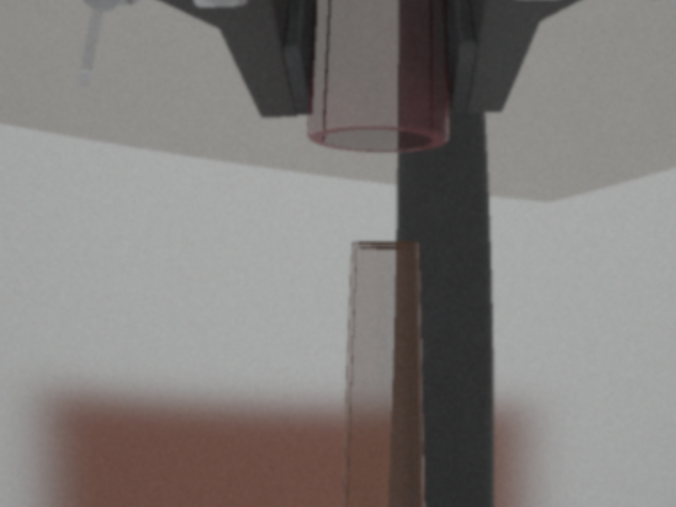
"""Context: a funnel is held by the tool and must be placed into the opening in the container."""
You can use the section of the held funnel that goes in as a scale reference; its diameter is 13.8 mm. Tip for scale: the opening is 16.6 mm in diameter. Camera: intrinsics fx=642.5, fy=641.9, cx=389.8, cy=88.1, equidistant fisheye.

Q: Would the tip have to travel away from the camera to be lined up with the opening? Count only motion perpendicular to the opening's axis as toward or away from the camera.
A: No
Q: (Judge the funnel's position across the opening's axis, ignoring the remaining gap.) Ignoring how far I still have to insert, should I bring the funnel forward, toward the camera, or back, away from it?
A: I should bring it forward.
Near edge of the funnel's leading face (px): (385, 240)
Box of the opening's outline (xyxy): [322, 129, 432, 150]
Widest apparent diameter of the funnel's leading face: 67 px
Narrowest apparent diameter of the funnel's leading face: 4 px
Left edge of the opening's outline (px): (322, 139)
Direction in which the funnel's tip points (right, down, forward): [0.01, -0.95, 0.30]
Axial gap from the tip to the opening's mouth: 14.9 mm
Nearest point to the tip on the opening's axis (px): (375, 240)
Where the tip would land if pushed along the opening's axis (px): (386, 154)
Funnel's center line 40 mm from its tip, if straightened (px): (381, 475)
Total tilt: 2 degrees
